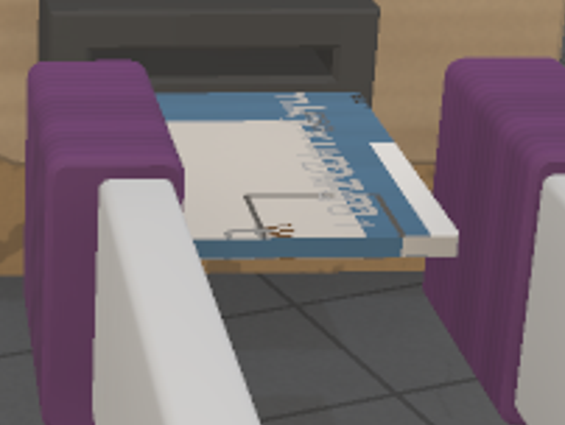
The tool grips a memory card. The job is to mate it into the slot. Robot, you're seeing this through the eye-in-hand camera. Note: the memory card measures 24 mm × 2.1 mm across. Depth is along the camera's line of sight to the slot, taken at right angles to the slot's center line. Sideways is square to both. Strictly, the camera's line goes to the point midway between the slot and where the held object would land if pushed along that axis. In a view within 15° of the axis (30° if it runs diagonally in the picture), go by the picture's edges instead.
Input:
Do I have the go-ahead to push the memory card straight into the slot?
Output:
Yes. It's lined up and straight, so push it straight in.

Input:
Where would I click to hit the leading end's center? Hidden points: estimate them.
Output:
(232, 102)

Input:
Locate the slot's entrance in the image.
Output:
(212, 65)

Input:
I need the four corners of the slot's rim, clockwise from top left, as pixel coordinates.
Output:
(92, 52), (334, 50), (332, 77), (91, 79)

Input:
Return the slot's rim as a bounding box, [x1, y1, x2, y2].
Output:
[91, 50, 334, 79]

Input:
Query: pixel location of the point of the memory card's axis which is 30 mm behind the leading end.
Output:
(301, 236)

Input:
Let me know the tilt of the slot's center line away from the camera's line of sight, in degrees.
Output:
22°

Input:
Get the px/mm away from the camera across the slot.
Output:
9.1

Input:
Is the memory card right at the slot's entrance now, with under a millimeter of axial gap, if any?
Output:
No

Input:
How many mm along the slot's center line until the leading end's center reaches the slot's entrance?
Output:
10.5 mm

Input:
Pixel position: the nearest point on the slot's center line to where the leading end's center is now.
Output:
(231, 101)

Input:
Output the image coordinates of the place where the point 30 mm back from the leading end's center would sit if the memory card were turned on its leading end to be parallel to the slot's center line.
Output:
(301, 236)

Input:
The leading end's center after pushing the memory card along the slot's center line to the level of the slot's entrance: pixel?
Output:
(214, 65)
